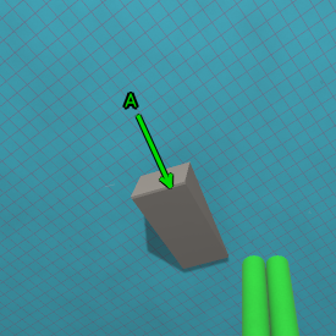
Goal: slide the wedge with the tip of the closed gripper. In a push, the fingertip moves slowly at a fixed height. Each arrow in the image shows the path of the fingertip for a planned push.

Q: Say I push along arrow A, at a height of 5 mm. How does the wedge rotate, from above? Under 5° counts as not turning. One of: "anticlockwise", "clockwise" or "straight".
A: straight
